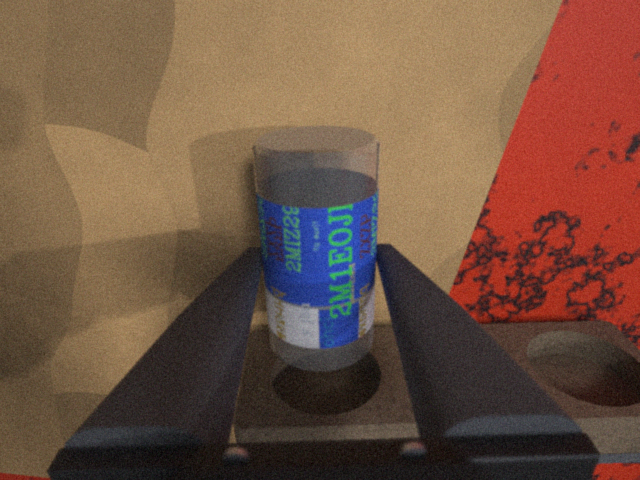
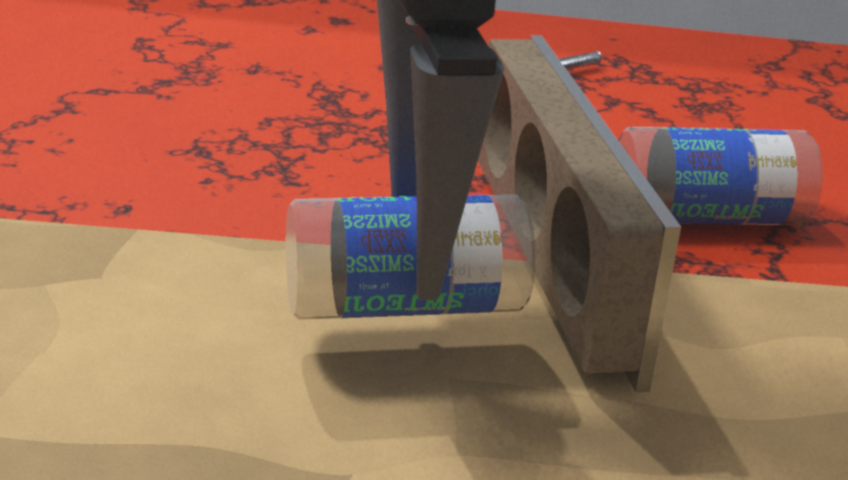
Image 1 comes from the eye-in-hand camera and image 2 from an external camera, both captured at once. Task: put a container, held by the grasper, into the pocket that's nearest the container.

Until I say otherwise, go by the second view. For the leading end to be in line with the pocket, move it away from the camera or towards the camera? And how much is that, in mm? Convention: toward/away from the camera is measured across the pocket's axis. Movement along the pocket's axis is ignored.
Away, 2 mm
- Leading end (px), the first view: (321, 338)
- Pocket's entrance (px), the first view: (325, 372)
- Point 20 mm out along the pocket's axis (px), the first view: (325, 338)
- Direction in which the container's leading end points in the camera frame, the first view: [0.02, 0.90, 0.44]
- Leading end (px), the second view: (520, 252)
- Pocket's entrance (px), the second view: (569, 251)
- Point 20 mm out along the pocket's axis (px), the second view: (521, 252)
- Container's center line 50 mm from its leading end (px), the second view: (396, 256)
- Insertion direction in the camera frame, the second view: [0.98, -0.03, 0.20]
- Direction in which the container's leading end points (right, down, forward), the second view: [0.98, -0.03, 0.20]
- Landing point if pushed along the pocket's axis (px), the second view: (570, 251)
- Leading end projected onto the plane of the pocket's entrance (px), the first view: (322, 373)
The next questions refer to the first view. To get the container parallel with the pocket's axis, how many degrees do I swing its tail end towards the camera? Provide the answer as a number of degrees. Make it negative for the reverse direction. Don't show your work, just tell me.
0
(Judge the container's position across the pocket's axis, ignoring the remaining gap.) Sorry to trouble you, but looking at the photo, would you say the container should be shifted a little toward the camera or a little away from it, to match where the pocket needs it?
away
